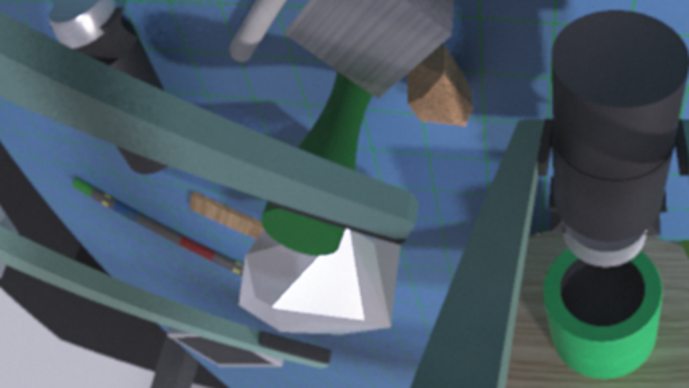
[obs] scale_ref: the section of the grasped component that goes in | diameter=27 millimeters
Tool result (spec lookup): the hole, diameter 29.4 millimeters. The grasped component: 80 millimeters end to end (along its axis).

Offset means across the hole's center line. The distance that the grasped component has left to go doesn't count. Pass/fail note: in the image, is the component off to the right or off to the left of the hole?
Off to the right

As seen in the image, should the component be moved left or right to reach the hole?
Left

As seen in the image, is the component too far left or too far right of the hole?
Too far right

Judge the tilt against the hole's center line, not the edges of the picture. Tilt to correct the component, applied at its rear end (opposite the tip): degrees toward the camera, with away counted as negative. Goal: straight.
-3°

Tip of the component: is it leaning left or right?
Left.

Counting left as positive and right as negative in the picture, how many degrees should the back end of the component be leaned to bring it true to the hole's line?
3°

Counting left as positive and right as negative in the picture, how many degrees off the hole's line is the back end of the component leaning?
-3°

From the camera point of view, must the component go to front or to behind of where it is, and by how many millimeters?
To front, 11 mm

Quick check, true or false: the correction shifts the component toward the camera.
True
